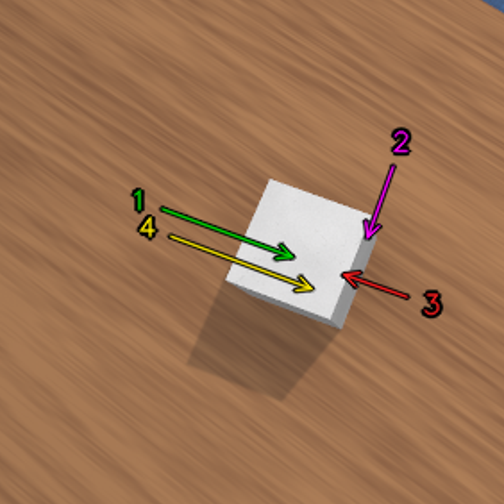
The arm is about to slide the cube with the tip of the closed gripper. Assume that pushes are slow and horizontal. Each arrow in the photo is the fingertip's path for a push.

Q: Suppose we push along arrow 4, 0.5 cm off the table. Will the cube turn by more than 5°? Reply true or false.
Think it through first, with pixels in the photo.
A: The push goes from (170, 236) to (311, 288).
In the photo, it goes mostly right.
The center of mass is at (307, 257). Projected to the push's height, it's at (312, 265).
The push's line passes below the center of mass.
Pushing right, below the center of mass, turns it counterclockwise.
Answer: true
